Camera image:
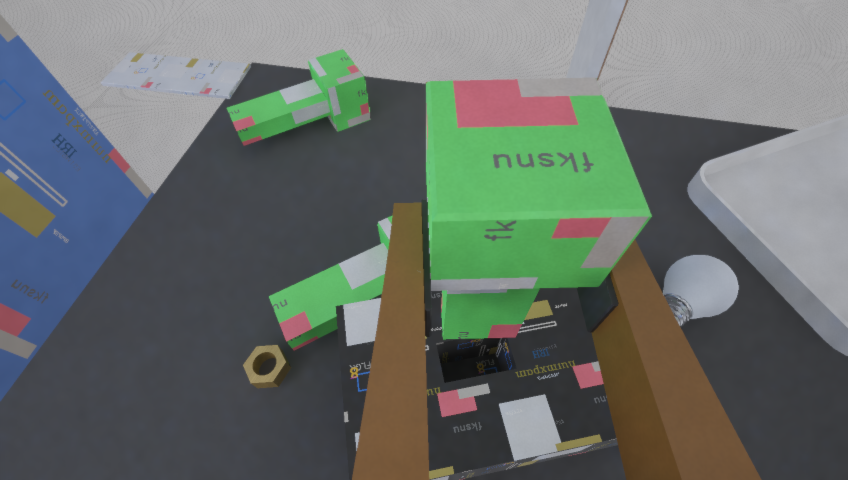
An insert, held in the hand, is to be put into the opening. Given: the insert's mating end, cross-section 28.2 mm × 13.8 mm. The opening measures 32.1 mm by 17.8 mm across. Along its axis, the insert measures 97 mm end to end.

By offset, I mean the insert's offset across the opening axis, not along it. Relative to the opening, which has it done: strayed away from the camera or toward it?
away

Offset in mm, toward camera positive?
-4.5 mm

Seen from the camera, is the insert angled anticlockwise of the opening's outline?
No

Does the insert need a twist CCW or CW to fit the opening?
It needs a 9° twist CCW.

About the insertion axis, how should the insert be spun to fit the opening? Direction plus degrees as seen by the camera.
CCW 9°

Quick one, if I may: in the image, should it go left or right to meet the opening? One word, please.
right

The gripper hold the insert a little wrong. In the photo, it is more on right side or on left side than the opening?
Left side
